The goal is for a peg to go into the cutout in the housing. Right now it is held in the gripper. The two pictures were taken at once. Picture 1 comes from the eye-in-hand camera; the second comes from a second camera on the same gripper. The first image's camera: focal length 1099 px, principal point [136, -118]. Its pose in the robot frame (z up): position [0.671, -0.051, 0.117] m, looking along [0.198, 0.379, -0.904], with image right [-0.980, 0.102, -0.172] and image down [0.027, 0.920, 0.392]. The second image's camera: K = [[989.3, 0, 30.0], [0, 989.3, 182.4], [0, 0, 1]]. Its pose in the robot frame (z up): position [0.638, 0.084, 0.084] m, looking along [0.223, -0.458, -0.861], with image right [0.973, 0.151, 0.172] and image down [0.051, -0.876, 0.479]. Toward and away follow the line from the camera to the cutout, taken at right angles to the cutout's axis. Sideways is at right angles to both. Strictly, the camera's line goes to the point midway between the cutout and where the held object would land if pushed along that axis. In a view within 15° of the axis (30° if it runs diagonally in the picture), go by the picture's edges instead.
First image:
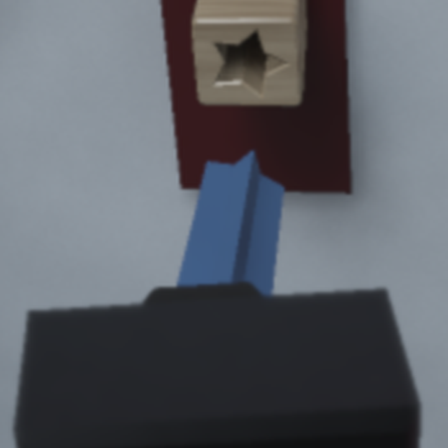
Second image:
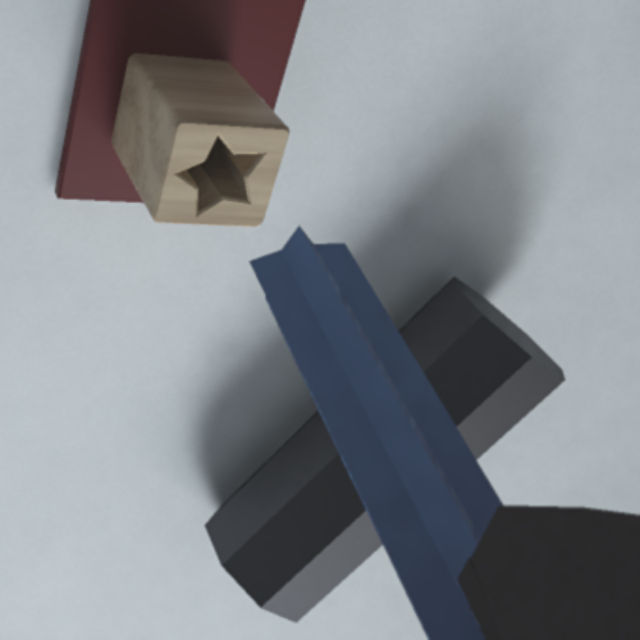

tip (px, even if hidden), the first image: [242, 182]
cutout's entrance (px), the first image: [246, 64]
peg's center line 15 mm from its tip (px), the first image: [229, 252]
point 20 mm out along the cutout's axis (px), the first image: [233, 150]
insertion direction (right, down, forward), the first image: [0.17, -0.39, 0.90]
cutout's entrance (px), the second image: [221, 176]
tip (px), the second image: [294, 259]
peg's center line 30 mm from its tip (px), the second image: [432, 520]
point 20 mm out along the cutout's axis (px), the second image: [286, 267]
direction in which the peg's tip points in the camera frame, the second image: [-0.15, -0.60, 0.78]
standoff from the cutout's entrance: 23 mm
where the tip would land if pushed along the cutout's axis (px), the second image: [217, 156]
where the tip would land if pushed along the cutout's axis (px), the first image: [256, 80]
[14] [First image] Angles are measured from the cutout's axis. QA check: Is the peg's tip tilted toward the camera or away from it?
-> The tip is tilted 8° away from the camera.
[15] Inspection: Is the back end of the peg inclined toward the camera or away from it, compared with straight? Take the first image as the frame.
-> The back end is inclined 8° toward the camera.
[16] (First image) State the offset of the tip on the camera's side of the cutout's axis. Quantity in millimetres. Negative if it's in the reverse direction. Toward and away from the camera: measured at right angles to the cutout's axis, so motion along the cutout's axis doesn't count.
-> -2
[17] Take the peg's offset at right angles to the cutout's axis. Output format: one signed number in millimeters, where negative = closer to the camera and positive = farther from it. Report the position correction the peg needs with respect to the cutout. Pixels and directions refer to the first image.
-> -2
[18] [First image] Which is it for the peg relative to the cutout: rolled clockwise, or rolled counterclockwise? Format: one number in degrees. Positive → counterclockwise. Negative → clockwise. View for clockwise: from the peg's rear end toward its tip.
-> -1
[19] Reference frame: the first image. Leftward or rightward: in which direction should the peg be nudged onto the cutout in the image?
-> Leftward
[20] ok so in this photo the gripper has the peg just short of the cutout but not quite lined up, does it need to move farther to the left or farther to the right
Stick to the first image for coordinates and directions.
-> farther to the left
